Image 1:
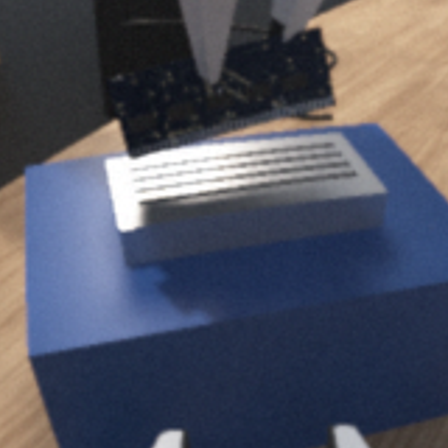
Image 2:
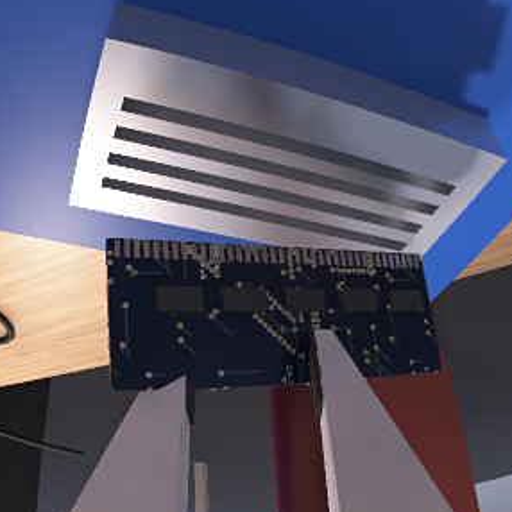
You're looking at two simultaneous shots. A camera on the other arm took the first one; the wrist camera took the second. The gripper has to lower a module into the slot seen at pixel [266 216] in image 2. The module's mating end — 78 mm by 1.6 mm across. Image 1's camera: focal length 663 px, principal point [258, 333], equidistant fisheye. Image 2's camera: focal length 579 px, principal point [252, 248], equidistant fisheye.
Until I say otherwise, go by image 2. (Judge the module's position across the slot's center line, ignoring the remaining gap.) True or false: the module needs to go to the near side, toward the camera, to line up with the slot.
False
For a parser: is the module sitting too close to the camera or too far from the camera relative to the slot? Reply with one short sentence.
It is too close to the camera.
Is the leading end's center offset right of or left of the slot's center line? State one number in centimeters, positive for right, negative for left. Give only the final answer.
0.29
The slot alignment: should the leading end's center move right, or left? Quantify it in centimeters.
0.29 cm left
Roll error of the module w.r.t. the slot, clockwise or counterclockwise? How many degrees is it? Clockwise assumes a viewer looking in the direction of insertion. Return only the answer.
0.5° clockwise
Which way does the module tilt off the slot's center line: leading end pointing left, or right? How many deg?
1.1° left
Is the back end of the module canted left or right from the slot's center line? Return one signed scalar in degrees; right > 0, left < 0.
1.1
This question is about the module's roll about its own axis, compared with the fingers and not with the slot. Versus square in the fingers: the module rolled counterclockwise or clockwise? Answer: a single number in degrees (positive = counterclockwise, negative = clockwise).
-23.3
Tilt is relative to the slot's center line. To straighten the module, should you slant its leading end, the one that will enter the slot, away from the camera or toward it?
away
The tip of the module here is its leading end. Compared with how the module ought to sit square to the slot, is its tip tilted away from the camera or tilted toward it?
Toward it
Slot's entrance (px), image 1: [234, 155]
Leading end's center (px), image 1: [234, 131]
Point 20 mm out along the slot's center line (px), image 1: [234, 108]
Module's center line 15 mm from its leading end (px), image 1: [225, 91]
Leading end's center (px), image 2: [282, 247]
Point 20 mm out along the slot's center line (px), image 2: [273, 284]
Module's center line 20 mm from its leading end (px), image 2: [293, 335]
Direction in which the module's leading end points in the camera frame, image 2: [-0.10, -0.94, 0.34]
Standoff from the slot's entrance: 1.28 cm
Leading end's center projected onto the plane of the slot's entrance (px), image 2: [277, 205]
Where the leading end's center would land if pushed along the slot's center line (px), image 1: [234, 161]
